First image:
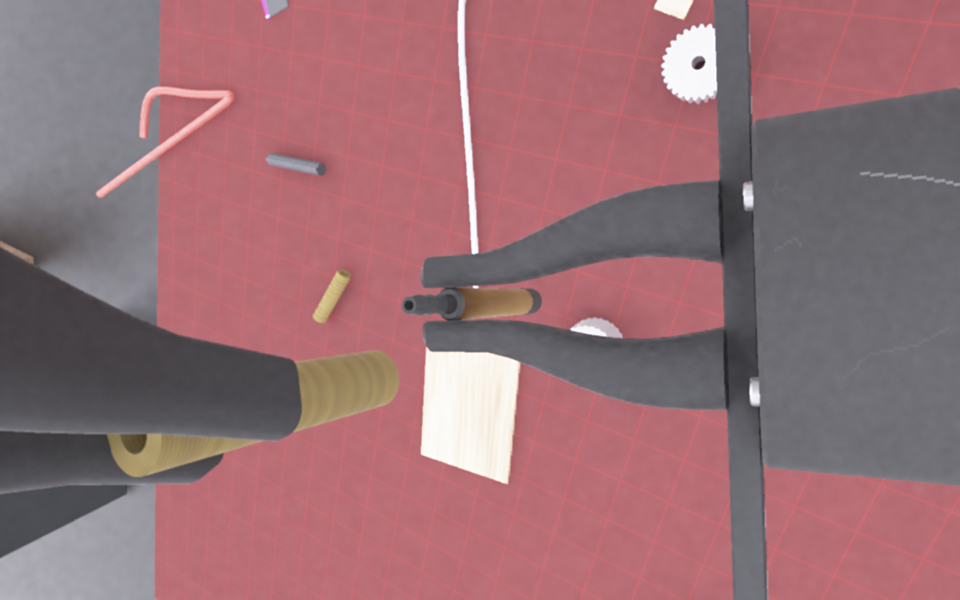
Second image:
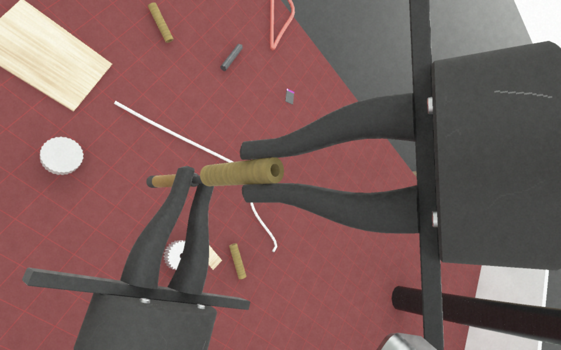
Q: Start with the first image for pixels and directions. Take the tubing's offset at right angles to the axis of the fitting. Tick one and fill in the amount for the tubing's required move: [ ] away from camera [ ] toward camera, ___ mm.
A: Away from camera, 2.4 mm
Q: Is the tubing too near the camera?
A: Yes
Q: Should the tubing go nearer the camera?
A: No
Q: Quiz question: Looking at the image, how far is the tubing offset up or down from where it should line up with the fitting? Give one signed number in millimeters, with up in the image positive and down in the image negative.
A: -14.5 mm
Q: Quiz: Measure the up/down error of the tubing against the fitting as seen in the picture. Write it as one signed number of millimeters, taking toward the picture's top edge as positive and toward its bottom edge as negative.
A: -14.5 mm
